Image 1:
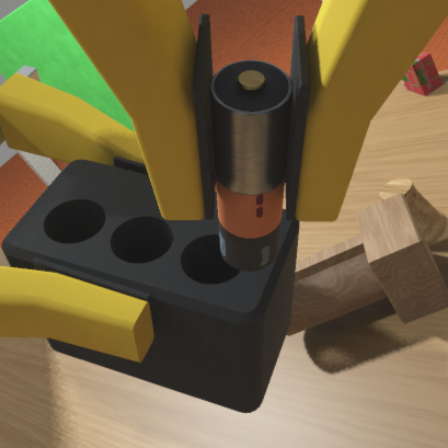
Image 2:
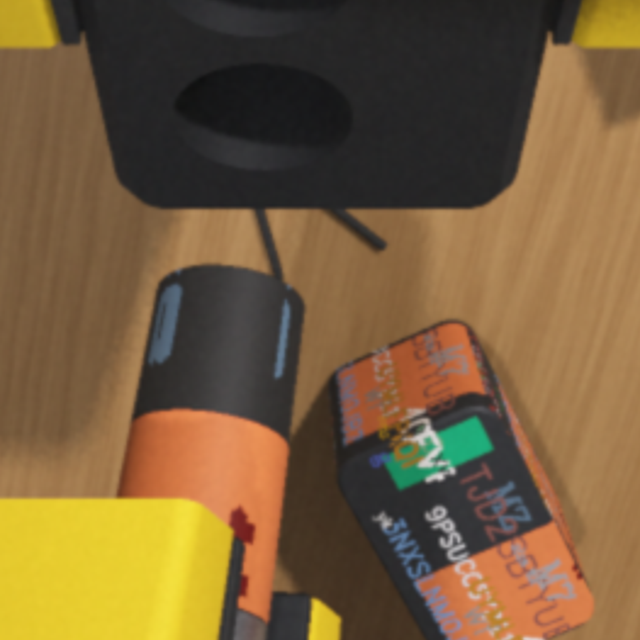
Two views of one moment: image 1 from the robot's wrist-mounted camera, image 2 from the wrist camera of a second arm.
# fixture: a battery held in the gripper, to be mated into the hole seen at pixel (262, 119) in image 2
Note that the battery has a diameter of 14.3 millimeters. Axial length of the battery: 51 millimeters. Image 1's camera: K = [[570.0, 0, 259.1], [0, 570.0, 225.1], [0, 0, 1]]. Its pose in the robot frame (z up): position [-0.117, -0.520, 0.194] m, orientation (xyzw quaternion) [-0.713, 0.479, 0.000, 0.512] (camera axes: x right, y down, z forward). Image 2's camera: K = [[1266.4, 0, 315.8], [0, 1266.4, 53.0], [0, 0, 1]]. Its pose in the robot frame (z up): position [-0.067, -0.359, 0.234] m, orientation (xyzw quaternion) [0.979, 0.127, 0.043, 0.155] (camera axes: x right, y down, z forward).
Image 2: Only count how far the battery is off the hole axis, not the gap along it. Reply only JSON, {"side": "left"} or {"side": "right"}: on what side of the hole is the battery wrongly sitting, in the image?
{"side": "left"}
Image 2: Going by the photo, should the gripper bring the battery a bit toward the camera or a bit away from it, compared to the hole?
A bit toward the camera, 11.7 mm.
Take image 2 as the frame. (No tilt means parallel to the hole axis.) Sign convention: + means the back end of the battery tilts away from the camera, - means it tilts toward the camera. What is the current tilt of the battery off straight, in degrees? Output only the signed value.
+3.0
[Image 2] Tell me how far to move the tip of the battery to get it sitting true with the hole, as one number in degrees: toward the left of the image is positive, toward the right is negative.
5.8°
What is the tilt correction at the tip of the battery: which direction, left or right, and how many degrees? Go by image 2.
Left, 5.8°
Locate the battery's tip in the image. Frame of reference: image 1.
[249, 247]
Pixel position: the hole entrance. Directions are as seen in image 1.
[212, 258]
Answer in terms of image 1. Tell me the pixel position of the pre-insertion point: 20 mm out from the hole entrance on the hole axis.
[208, 205]
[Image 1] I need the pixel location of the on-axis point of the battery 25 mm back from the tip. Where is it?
[250, 179]
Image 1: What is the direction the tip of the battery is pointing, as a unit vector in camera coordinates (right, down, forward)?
[-0.02, 0.59, 0.81]
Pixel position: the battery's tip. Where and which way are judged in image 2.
[231, 296]
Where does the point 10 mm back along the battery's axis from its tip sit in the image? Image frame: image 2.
[215, 396]
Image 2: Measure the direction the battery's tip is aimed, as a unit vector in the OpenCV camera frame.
[0.10, -0.80, 0.59]
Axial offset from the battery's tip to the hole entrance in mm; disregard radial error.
12.5 mm
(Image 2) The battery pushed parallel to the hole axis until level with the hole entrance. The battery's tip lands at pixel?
[236, 185]
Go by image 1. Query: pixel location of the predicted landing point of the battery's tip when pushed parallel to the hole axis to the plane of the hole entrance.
[249, 278]
